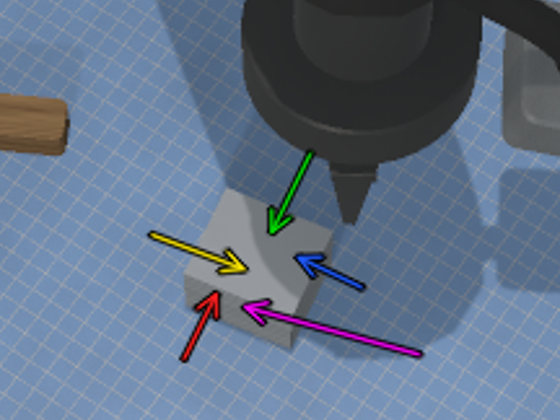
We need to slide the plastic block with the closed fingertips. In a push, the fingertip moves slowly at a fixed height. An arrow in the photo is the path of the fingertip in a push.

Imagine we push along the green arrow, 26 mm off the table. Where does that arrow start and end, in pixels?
From (310, 153) to (271, 232)

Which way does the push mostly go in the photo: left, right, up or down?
down

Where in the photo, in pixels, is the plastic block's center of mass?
(258, 268)

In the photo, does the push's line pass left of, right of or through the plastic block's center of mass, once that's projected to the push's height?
Through it

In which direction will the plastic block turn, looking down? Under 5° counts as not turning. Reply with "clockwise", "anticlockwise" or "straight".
straight
